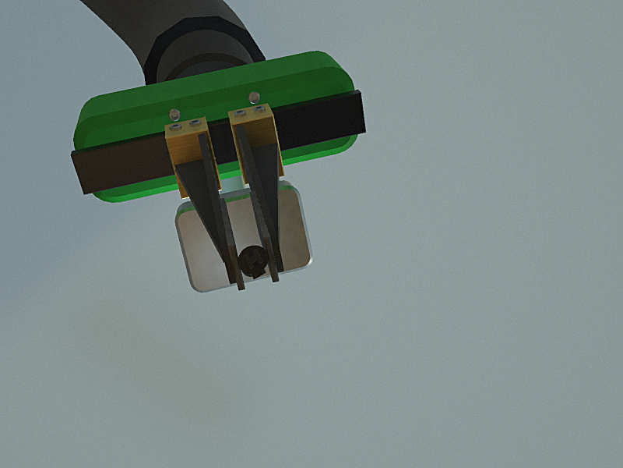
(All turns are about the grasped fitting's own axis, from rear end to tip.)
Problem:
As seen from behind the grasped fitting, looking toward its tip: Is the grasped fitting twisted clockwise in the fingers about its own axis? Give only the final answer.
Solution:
yes
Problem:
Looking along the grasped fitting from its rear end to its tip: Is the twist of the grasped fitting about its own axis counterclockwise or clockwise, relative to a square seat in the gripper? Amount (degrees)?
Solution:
16 degrees clockwise
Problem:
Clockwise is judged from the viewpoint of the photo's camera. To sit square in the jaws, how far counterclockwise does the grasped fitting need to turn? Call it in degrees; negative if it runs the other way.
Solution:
-16
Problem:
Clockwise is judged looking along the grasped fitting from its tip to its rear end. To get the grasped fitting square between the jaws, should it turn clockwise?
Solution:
yes
